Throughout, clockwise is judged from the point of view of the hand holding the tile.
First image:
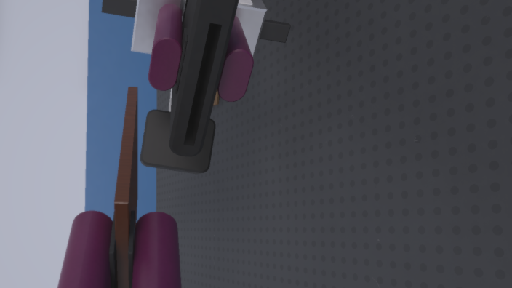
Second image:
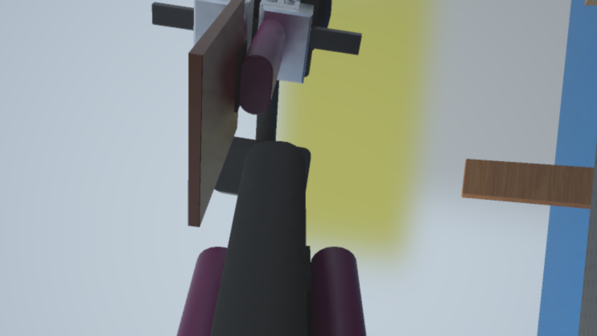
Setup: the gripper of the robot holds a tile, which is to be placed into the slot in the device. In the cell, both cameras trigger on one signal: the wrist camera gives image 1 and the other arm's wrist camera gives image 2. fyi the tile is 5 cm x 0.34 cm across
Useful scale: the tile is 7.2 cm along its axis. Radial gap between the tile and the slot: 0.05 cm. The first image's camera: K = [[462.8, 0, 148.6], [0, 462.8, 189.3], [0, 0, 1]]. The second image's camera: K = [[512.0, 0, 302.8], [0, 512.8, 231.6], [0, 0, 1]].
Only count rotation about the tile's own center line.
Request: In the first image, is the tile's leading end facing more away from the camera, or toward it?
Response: away
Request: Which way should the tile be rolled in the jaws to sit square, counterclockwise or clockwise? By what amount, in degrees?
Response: 0°
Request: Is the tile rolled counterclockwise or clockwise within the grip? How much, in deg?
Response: 0°
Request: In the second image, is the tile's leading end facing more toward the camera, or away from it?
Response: toward
